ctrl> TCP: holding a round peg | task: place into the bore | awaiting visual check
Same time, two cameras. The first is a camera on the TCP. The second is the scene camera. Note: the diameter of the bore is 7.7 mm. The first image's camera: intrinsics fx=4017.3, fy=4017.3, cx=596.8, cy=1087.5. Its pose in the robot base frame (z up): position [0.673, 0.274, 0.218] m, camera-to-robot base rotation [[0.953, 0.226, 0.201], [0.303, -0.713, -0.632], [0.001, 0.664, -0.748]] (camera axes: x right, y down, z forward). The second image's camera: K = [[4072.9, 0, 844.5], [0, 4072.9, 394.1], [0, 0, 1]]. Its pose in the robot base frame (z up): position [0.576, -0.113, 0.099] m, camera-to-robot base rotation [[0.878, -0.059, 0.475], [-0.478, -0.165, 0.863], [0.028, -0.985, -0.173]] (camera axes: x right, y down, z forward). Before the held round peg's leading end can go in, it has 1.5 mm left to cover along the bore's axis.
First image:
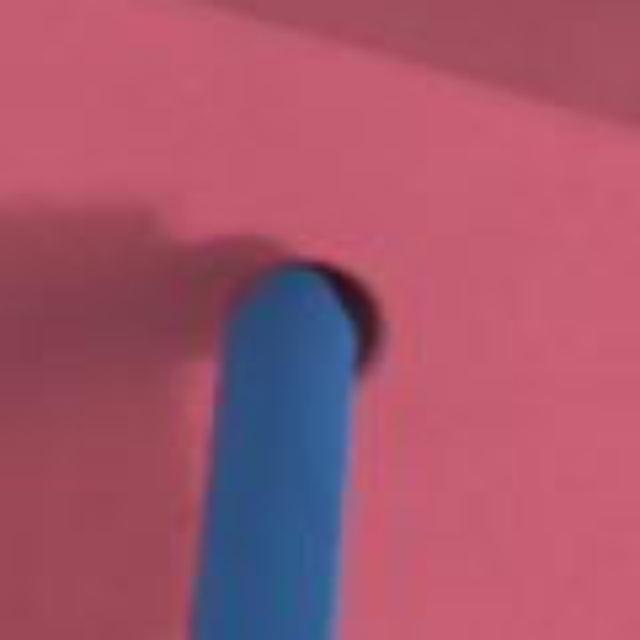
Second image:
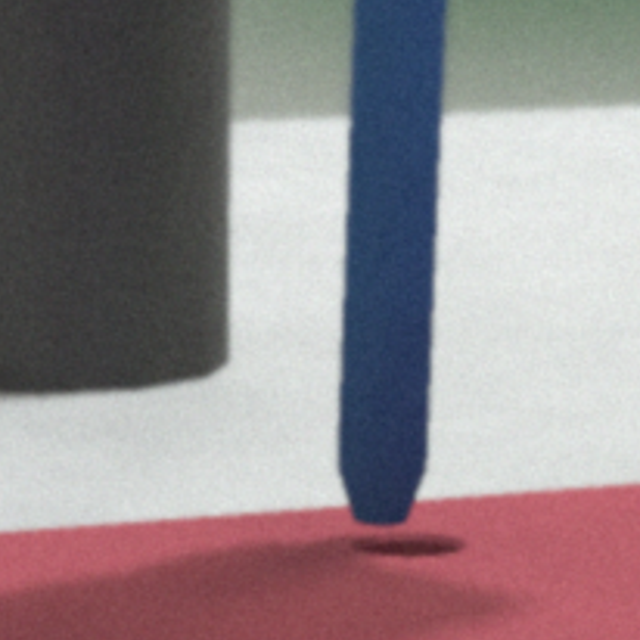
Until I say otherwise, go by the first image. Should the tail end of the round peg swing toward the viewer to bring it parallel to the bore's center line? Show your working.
Leading end at [291, 297]
20 mm back along its center line: [270, 528]
If it were straight, that would be at [268, 512]
The difference has a component of 15.7 px away from the viewer
At about 17.45 px/mm, that's 15.7 / 17.45 = 0.9 mm
Its tail end leans asin(0.9 / 20) = 3° that way, so its leading end points toward the viewer
Answer: Yes

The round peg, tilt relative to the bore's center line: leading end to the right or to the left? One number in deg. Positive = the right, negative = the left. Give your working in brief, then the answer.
Leading end at [291, 297]
20 mm back along its center line: [270, 528]
If it were straight, that would be at [268, 512]
The difference has a component of 3.2 px to the right
At about 20.92 px/mm, that's 3.2 / 20.92 = 0.2 mm
Its tail end leans asin(0.2 / 20) = 1° that way, so its leading end points to the left
Answer: -1

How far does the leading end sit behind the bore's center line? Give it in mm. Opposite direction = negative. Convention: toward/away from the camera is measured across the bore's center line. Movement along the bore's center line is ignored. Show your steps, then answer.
The first image: leading end at [291, 297], bore at [306, 330]
The second image: leading end at [380, 519], bore at [409, 544]
Let g be the gap along the axis, d the offset away from the first image's camera, and s the offset to the right in the first image
s ≈ -0.9 mm
In the first image it looks -1.6 mm out along the axis: 0.52 g + 0.86 d = -1.6
In the second image it looks 1.9 mm out along the axis: 0.98 g - 0.18 d + 0.11 s = 1.9
Solving: g = 1.5 mm, d = -2.8 mm
Answer: -2.8

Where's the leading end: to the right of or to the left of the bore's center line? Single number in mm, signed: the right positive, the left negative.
-0.9

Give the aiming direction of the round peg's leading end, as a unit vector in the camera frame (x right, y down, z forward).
[0.00, -0.70, 0.72]

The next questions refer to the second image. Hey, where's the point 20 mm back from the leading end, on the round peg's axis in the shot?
[390, 258]

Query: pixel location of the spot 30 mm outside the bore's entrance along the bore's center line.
[413, 146]

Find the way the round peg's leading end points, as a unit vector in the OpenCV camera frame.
[-0.06, 0.98, 0.20]

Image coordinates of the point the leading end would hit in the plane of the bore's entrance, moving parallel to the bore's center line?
[379, 539]

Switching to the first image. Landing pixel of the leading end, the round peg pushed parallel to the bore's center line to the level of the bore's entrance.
[293, 282]

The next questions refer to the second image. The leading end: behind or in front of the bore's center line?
Behind

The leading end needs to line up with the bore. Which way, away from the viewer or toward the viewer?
Toward

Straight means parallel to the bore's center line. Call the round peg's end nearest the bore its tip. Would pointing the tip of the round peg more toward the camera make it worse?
No

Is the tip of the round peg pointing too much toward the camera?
No
